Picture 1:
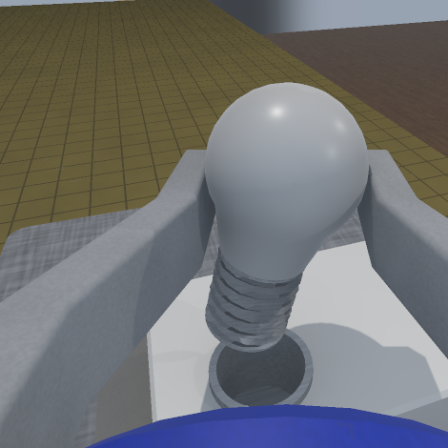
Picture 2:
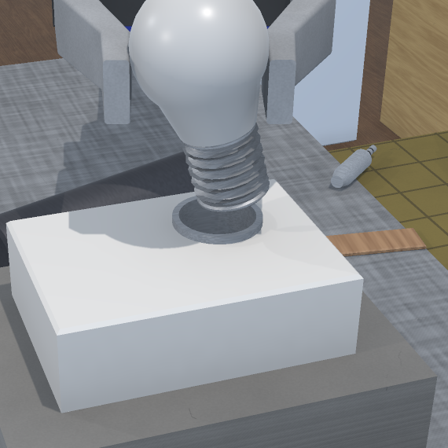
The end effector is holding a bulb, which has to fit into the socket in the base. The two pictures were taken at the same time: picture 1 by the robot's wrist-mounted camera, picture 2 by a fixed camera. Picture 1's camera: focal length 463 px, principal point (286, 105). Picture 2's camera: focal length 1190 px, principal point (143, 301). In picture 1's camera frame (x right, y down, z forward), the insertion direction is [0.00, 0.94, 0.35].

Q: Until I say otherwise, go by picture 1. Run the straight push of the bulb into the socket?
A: No. Tilt the bulb's back end 14° to the left, pivoting on its leading end. Shift the bulb 4.3 mm to the right and 6.2 mm toward the viewer. Then slide it straight in.
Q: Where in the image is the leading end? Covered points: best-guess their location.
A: (245, 319)
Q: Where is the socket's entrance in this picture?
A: (261, 364)
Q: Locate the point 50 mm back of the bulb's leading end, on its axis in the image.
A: (283, 176)
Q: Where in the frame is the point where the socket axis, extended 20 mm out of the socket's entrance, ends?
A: (259, 313)
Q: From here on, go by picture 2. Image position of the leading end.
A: (233, 192)
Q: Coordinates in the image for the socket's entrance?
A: (217, 214)
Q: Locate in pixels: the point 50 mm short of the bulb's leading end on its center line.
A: (201, 59)
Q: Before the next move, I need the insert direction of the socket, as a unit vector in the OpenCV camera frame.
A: [0.01, 0.84, 0.55]
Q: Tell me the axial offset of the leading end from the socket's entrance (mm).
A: 11.7 mm
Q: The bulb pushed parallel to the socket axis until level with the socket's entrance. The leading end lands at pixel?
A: (232, 223)
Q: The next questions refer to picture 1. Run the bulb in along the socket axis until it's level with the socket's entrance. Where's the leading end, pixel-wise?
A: (246, 348)
